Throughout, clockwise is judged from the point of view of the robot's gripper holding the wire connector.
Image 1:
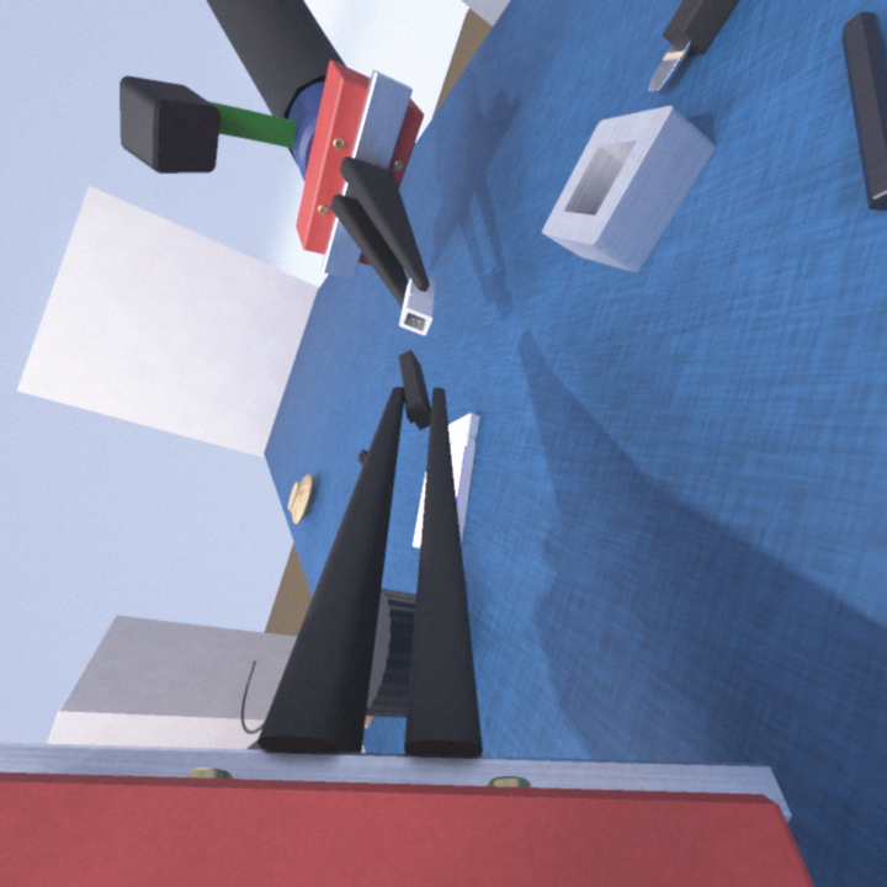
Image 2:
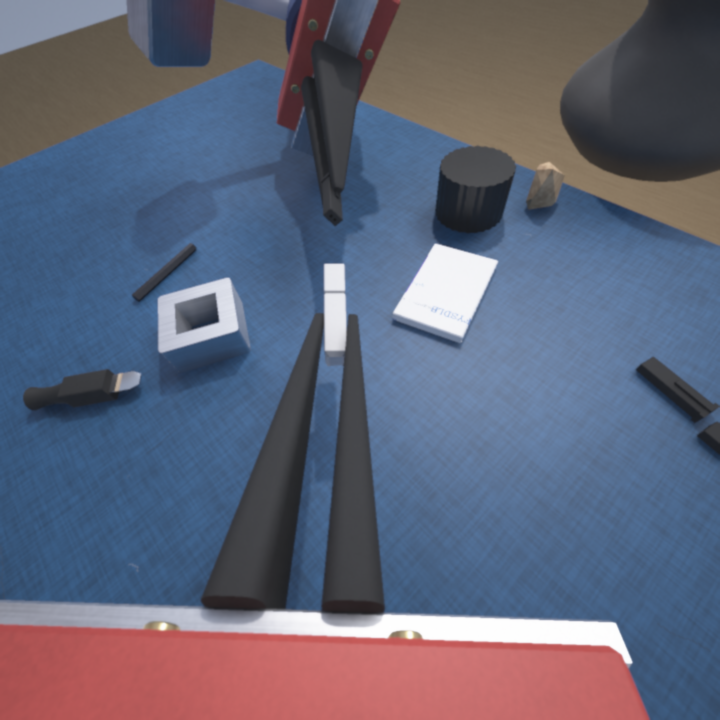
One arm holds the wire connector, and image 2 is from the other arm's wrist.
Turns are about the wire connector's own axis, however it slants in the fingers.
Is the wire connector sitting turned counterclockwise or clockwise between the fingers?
counterclockwise
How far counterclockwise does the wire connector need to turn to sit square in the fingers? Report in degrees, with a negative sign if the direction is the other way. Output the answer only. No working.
-25
